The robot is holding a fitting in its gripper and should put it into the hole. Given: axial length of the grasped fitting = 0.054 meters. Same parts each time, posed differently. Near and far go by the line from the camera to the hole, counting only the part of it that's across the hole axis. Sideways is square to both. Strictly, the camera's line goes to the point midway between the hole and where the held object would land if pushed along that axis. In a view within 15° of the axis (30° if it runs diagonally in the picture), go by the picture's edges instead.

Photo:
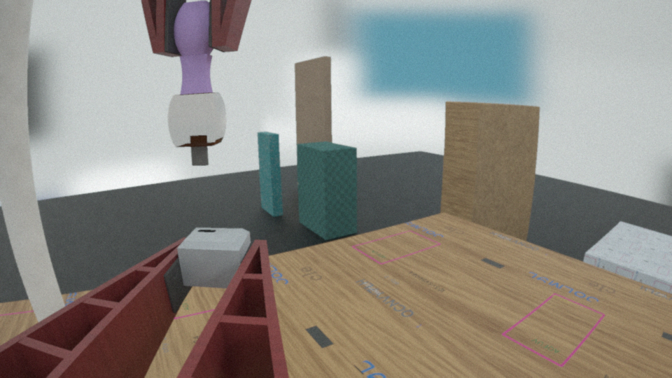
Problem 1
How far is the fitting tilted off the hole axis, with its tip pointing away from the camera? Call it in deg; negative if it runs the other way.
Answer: 0
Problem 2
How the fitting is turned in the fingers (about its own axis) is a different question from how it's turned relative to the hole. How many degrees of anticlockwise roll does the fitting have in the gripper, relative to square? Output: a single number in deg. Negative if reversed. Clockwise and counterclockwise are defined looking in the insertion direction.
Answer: 0
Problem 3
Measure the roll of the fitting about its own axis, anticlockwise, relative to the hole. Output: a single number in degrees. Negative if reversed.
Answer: 0
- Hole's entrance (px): (206, 230)
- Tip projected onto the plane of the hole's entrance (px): (206, 230)

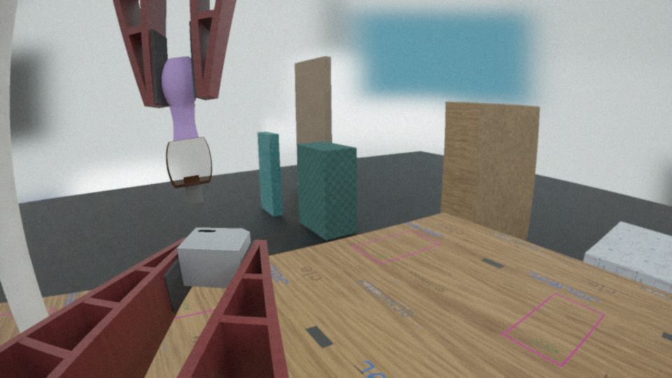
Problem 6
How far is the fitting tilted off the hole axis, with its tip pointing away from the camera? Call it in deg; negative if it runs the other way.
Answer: -6
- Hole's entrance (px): (206, 230)
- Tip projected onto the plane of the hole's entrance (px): (197, 220)

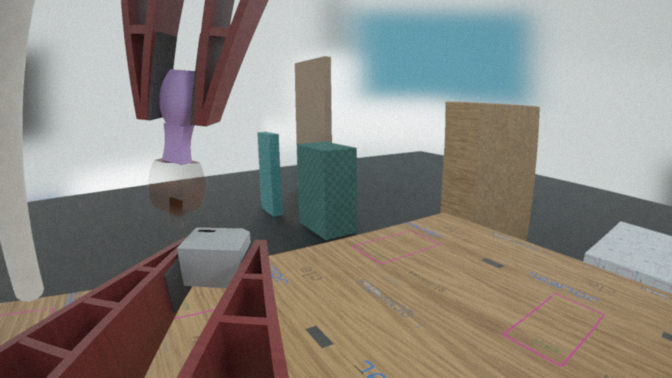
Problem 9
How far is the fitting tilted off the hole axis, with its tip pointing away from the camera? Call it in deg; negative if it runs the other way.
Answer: 5
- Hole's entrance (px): (206, 230)
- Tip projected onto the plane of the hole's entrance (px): (176, 229)

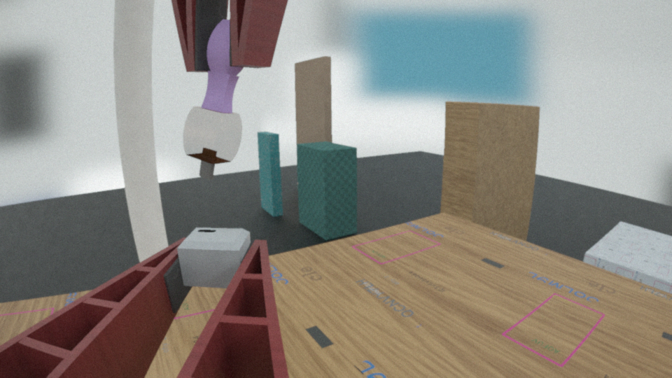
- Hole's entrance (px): (206, 230)
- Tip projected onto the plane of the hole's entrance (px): (210, 226)

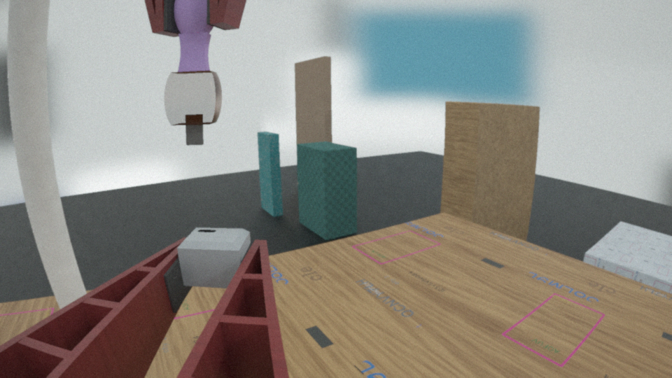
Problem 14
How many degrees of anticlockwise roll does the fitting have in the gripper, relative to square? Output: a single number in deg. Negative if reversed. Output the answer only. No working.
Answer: 10
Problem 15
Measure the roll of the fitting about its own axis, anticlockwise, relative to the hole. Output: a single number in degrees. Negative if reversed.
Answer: 6
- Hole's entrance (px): (206, 230)
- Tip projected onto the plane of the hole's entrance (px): (203, 232)
